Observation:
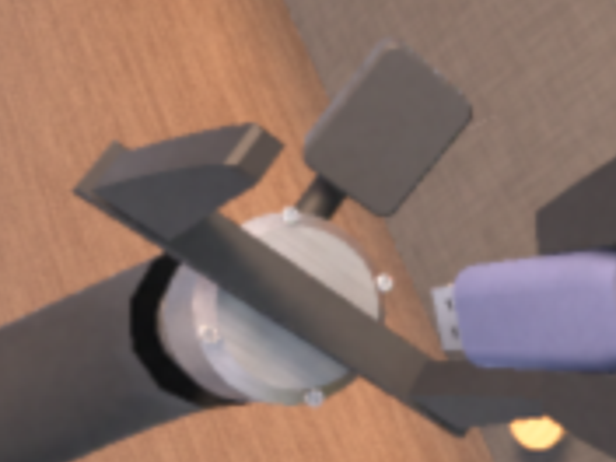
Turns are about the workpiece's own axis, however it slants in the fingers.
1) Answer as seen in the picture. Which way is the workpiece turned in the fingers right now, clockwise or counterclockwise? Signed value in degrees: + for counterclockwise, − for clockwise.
10

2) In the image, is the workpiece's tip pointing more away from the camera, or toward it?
away

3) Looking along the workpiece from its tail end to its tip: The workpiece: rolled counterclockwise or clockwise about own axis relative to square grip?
counterclockwise

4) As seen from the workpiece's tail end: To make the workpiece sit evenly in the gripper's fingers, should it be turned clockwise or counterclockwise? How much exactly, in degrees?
10° clockwise
